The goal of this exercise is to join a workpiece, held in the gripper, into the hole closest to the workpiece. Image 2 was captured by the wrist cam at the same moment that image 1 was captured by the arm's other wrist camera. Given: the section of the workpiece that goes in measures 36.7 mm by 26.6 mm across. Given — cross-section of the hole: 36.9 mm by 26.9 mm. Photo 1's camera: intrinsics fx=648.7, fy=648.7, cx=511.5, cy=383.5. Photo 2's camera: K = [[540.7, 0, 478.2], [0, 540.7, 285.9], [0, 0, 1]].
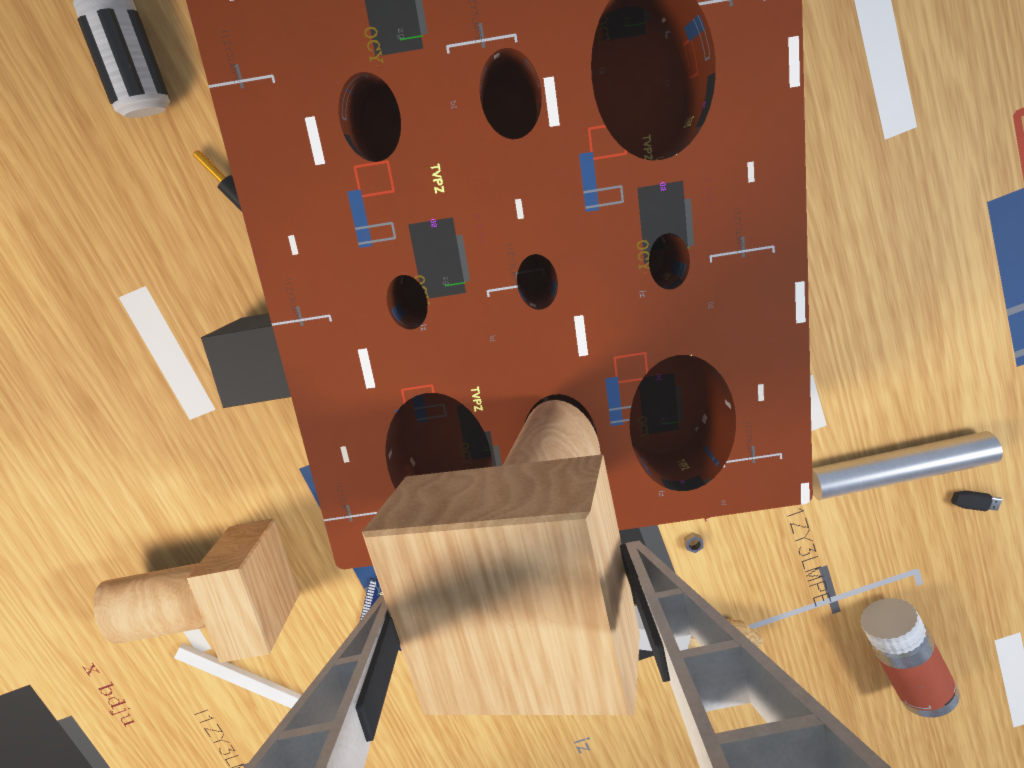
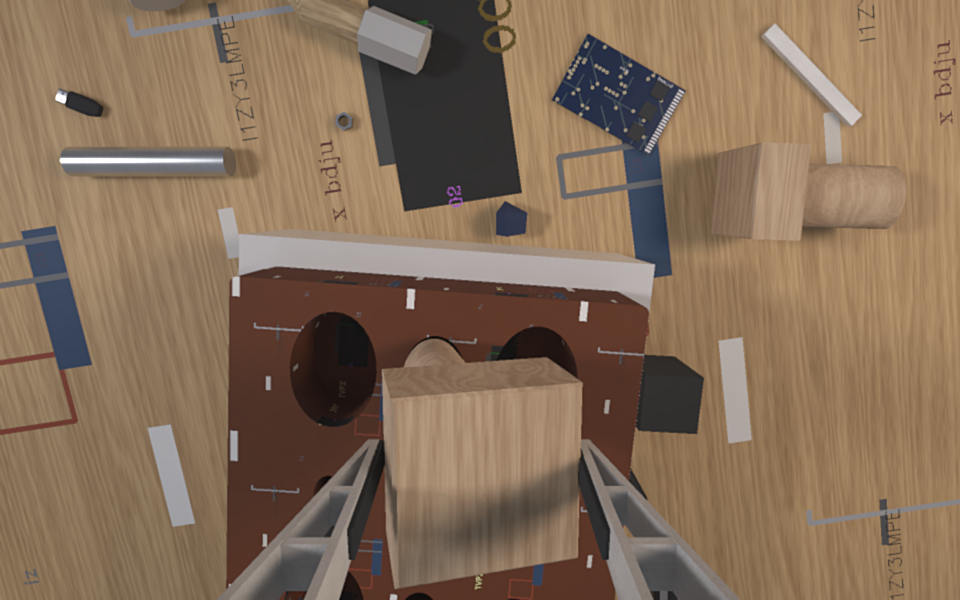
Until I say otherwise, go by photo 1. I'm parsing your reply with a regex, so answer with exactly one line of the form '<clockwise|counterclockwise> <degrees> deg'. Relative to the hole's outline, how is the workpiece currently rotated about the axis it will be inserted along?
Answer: counterclockwise 4 deg
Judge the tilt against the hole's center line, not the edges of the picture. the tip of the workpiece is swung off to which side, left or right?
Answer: right
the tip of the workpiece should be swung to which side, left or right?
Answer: left
